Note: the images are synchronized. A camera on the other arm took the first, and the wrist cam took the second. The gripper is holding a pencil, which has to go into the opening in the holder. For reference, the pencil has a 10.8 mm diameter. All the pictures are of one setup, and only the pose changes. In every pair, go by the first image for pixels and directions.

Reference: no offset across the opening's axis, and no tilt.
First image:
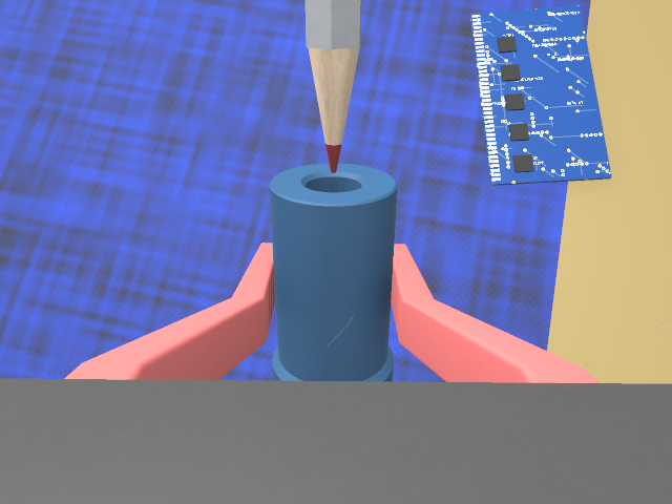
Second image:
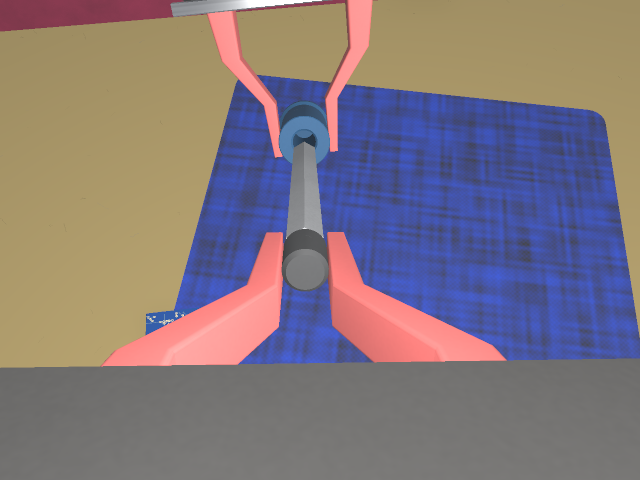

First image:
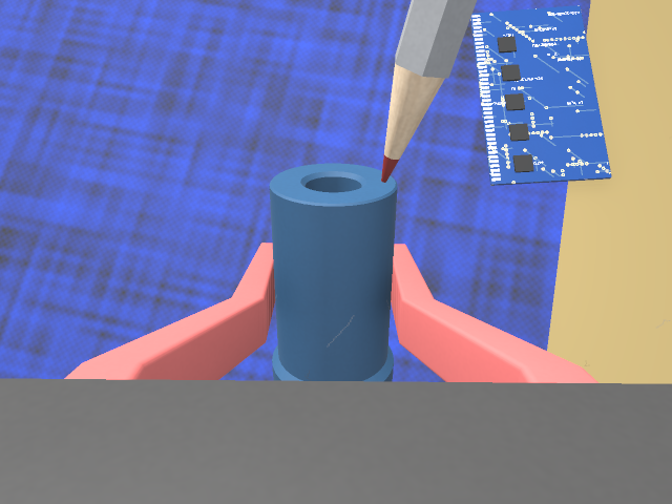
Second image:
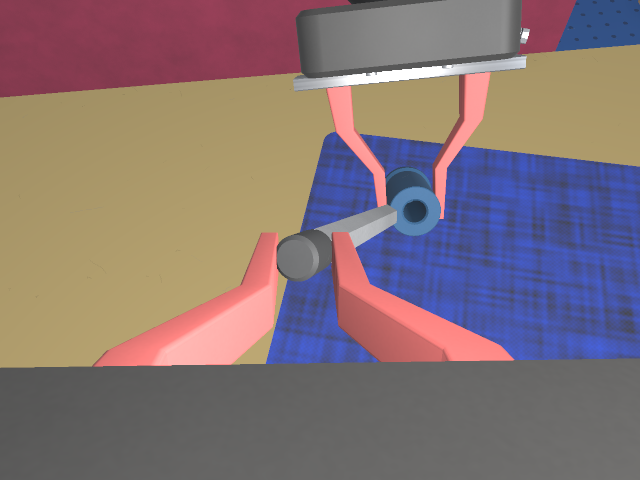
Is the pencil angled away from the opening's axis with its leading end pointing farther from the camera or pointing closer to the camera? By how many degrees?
11° farther

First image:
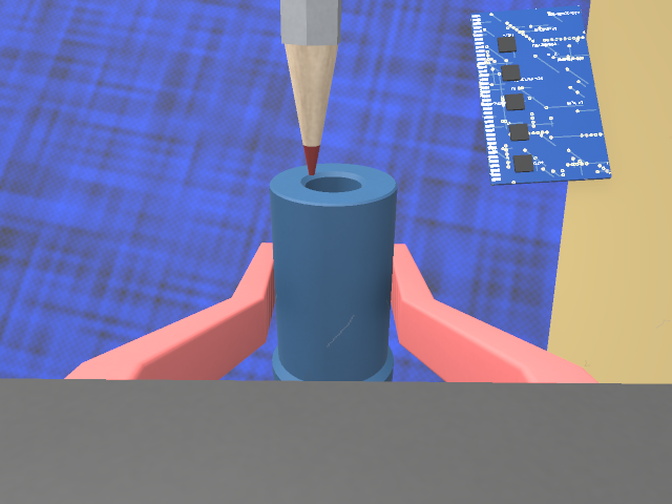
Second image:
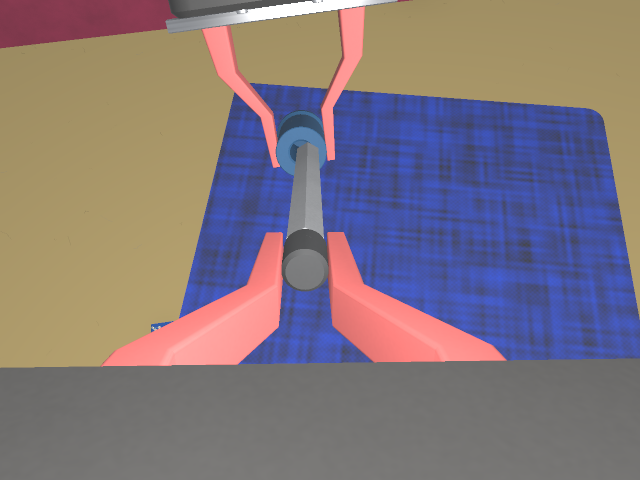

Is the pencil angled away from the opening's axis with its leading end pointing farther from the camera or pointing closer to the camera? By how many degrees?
0°

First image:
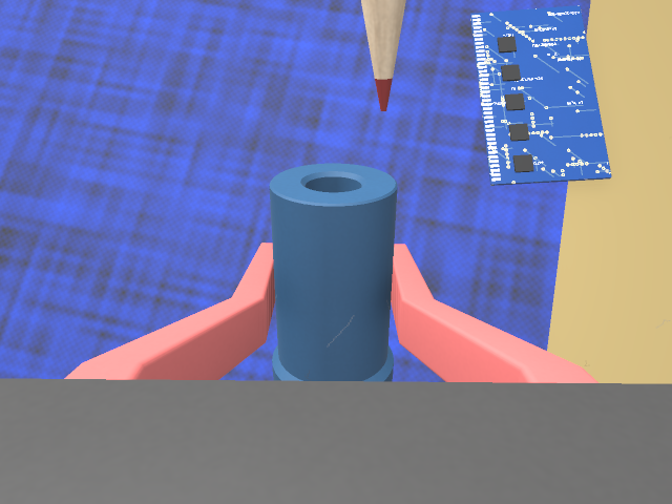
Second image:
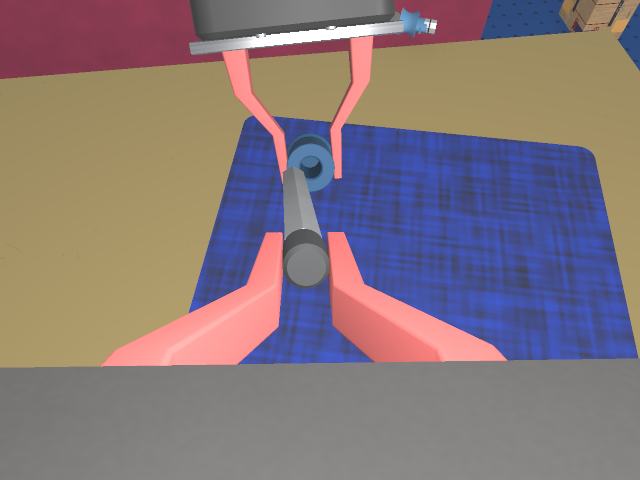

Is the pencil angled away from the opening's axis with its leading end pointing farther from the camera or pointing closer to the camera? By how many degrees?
0°

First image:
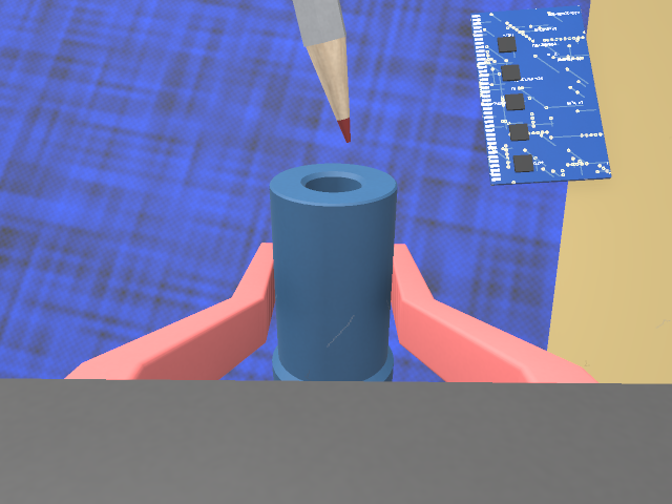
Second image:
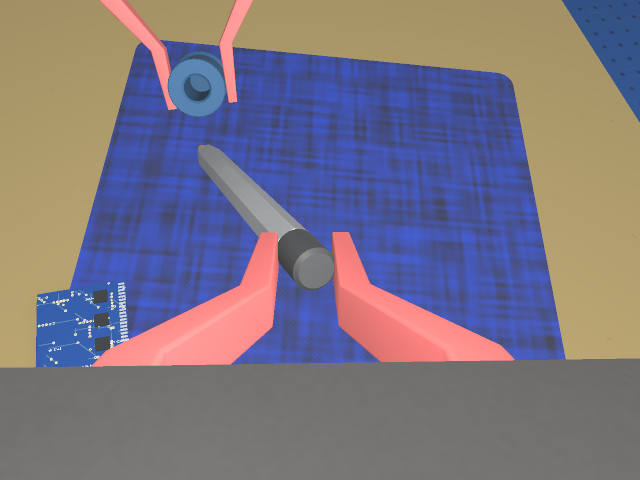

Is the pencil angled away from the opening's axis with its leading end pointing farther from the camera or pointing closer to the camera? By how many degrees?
1° closer
